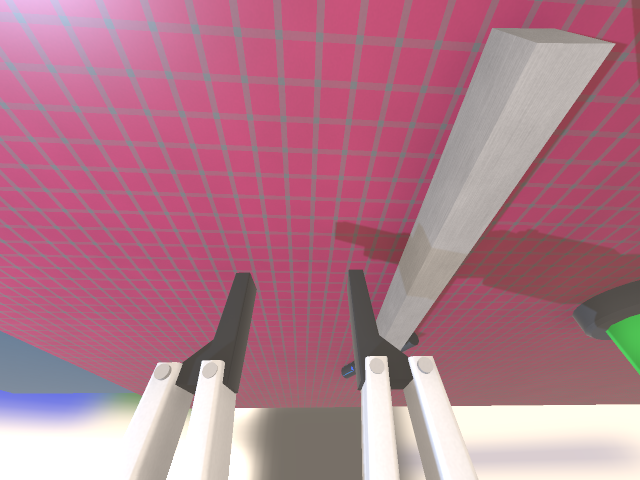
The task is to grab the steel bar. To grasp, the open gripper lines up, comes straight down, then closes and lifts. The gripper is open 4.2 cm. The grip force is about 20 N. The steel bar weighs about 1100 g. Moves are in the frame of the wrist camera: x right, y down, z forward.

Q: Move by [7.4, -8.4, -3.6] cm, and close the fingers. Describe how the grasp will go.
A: It swings in the fingers, since they grip too far from its center of mass.
